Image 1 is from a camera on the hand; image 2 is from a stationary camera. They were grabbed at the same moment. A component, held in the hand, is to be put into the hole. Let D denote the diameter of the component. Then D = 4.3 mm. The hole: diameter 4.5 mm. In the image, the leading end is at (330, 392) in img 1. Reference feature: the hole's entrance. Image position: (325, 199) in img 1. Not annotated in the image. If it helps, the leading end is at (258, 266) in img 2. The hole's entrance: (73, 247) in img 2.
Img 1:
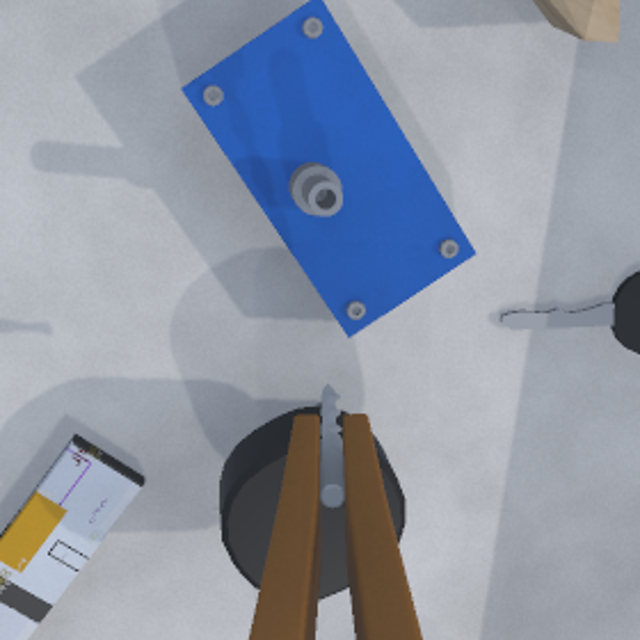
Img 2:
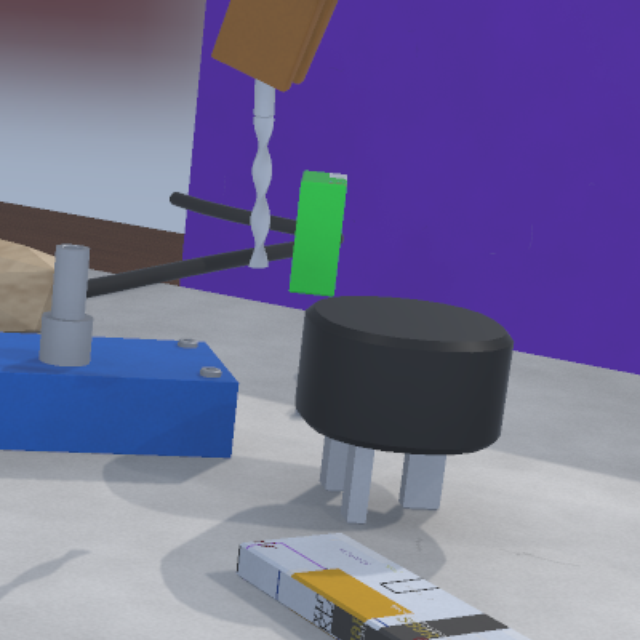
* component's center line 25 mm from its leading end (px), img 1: (331, 428)
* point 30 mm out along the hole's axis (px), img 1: (345, 218)
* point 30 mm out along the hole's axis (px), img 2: (83, 113)
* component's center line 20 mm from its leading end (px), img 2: (261, 175)
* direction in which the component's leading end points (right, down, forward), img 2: [-0.01, 0.92, 0.38]
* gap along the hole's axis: 2.2 mm
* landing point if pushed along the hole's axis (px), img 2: (257, 276)
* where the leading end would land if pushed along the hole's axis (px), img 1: (329, 389)

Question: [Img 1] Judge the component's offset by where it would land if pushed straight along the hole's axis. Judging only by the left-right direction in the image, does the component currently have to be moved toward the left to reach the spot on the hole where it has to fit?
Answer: Yes

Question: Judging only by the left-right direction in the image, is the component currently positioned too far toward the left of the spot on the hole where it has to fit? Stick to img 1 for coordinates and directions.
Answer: No

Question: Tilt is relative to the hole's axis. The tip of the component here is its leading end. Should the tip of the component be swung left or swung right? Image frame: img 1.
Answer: It should be swung left.

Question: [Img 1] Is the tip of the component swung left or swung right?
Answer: It's swung right.

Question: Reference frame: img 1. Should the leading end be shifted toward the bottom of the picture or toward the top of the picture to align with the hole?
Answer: up

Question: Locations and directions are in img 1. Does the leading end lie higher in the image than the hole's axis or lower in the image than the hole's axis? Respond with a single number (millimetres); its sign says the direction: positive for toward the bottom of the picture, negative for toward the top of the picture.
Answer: 44.2

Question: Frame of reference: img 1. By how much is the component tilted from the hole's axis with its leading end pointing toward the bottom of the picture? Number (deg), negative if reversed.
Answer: 1.5

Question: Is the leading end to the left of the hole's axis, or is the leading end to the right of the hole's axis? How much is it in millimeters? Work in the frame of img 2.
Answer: 41.2 mm right
